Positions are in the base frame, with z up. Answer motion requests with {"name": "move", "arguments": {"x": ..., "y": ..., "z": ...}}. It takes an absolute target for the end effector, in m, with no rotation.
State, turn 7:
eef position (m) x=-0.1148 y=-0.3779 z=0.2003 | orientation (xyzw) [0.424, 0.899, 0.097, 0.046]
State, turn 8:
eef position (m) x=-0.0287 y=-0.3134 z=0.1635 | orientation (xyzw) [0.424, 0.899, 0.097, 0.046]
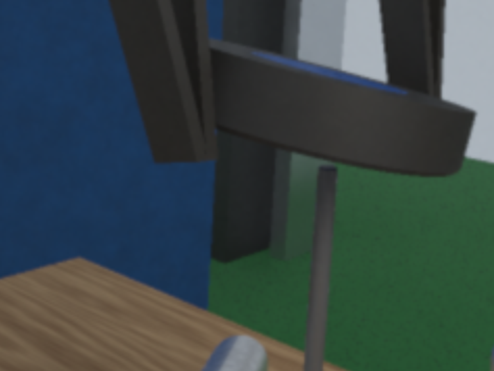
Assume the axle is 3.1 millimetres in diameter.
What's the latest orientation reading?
[0.424, 0.899, 0.097, 0.046]
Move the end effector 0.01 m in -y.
{"name": "move", "arguments": {"x": -0.0287, "y": -0.3234, "z": 0.1635}}
